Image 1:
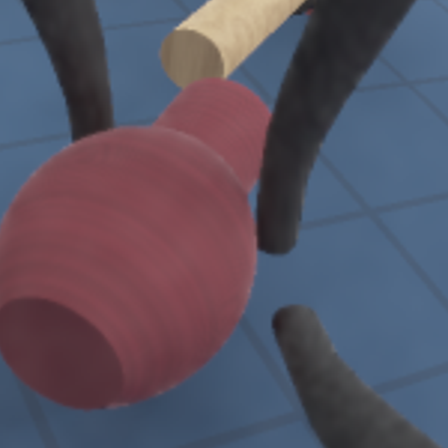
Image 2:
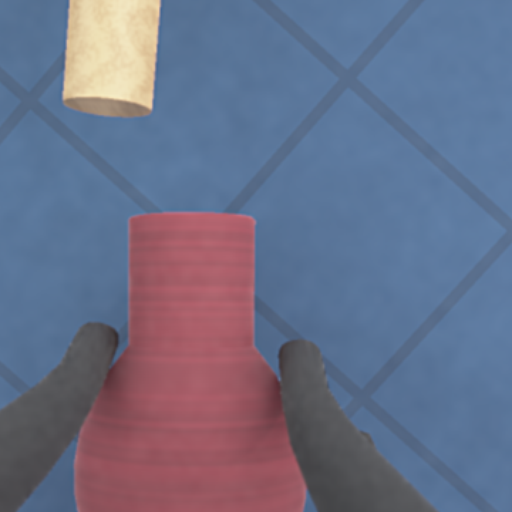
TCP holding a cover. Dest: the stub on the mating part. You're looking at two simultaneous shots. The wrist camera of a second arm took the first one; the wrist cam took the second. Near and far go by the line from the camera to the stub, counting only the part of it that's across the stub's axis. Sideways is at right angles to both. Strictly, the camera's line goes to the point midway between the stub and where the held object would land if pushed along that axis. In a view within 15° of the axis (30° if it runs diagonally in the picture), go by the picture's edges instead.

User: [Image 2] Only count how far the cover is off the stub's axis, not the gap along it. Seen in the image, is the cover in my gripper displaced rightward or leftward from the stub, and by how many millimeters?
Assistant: Rightward, 15 mm
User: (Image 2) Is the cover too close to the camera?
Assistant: Yes.
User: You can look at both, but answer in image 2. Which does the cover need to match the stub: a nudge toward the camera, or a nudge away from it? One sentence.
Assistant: It needs a nudge away from the camera.
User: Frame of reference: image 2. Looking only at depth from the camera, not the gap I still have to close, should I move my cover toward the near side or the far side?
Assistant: Toward the far side.
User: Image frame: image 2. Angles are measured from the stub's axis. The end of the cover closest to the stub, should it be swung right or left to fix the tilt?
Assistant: It should be swung right.
